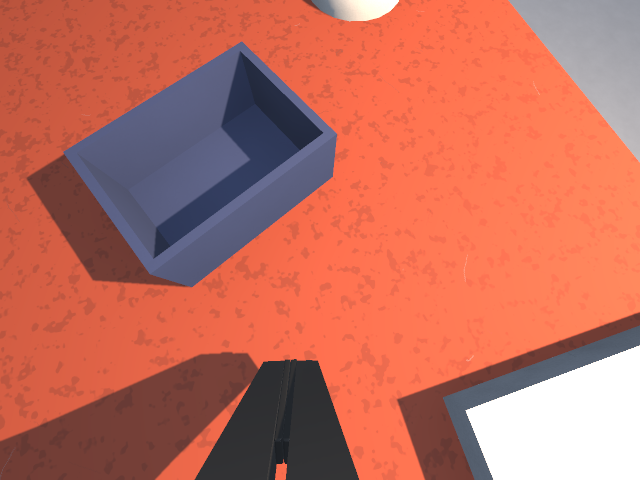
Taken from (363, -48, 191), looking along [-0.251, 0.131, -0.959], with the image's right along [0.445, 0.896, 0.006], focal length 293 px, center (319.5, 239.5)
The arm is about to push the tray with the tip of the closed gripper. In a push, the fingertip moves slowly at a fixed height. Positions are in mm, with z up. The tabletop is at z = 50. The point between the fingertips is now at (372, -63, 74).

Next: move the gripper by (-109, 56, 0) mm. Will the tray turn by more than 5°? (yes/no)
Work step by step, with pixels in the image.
The push goes from (291, 368) to (302, 96).
In the image, it goes mostly up.
The center of mass is at (219, 170). Projected to the push's height, it's at (212, 159).
The push's line passes right of the center of mass.
Pushing up, right of the center of mass, turns it counterclockwise.
Answer: yes
